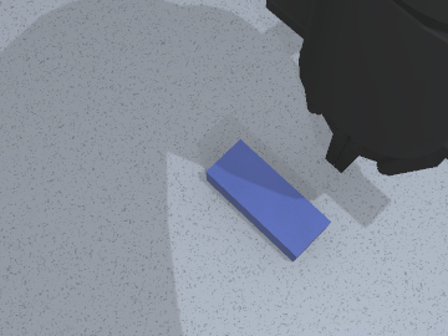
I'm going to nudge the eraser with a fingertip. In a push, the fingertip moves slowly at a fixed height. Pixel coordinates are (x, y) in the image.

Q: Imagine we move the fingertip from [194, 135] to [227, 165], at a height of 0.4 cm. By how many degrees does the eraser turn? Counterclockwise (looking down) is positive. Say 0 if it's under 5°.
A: 0
